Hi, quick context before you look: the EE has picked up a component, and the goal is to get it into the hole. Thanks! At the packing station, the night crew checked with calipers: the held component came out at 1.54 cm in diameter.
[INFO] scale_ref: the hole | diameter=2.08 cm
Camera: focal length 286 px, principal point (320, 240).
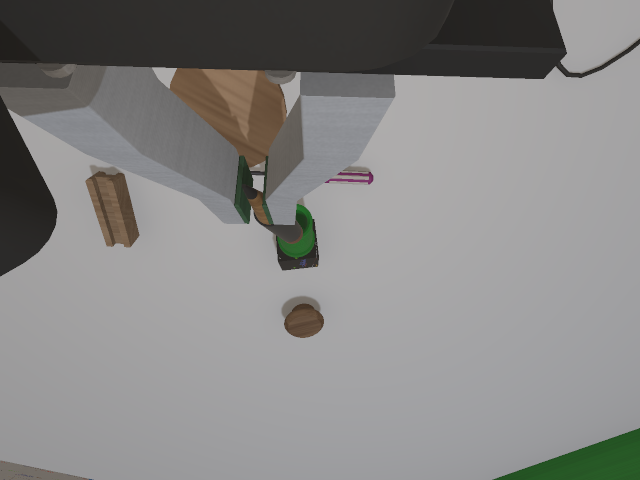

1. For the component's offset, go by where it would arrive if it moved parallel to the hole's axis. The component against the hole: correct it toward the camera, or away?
away

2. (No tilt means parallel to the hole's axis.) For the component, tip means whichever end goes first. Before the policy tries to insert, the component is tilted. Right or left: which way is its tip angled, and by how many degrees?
Right, 7 degrees

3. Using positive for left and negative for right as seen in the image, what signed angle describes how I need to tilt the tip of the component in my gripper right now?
7°

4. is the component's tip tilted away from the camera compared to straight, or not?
yes

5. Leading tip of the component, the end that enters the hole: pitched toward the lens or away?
Away

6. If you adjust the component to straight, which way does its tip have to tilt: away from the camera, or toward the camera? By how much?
Toward the camera, 8 degrees

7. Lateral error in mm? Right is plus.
-2.3 mm
